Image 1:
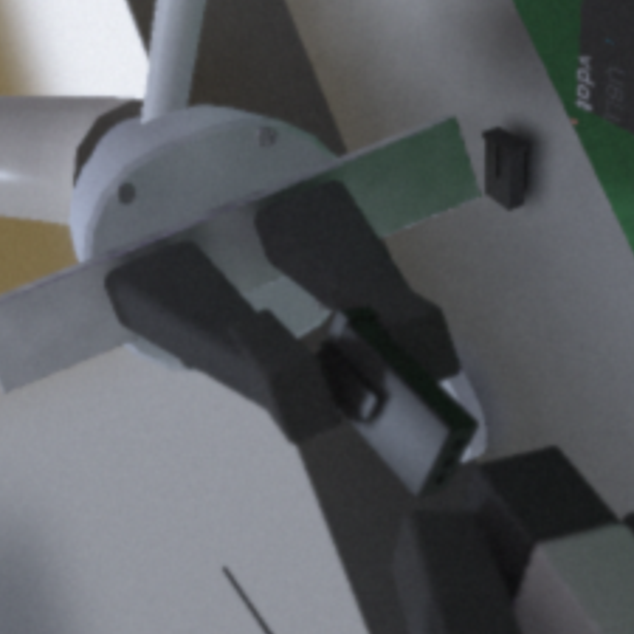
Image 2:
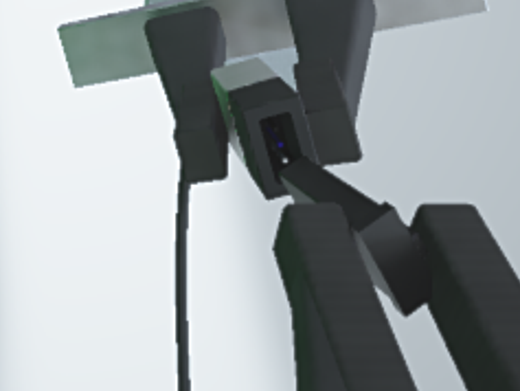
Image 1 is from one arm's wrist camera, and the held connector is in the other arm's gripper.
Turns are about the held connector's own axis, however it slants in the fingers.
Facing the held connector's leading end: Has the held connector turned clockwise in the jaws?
Yes
